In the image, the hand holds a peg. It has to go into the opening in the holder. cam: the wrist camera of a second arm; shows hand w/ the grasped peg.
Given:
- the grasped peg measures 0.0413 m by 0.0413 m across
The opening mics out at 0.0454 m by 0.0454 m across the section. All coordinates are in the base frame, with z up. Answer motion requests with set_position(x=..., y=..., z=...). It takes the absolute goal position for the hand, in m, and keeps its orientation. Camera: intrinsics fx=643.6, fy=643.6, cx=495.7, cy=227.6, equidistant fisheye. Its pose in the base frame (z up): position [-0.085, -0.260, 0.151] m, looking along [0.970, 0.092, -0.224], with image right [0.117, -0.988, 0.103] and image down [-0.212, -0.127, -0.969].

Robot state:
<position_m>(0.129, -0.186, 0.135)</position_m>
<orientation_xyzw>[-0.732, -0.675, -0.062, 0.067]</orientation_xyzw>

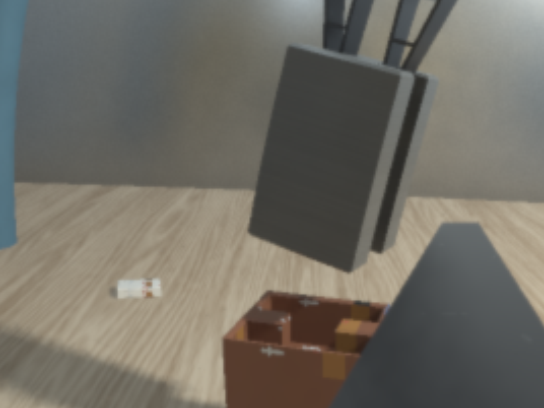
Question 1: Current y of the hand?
-0.186
